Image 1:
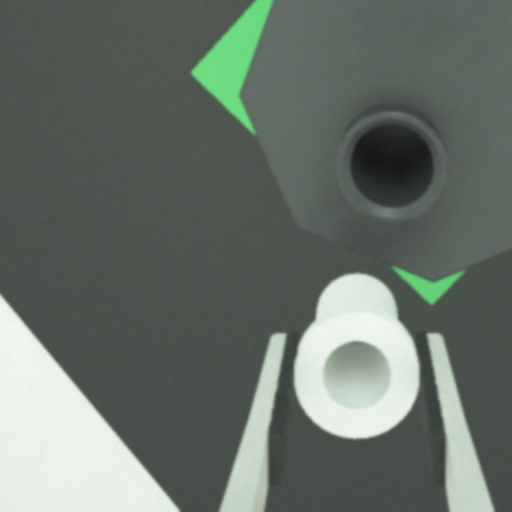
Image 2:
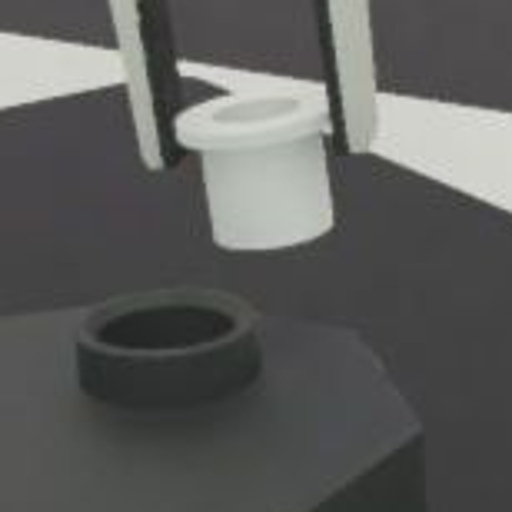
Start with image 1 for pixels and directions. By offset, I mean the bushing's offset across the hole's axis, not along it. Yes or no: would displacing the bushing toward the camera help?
Yes

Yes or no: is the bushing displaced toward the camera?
No

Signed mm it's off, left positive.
4 mm

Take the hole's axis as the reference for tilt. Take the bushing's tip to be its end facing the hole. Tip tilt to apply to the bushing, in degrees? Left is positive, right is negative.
-5°

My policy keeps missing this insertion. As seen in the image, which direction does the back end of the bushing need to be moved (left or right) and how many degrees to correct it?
Left, 5 degrees

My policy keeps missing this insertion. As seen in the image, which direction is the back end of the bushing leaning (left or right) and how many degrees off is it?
Right, 5 degrees
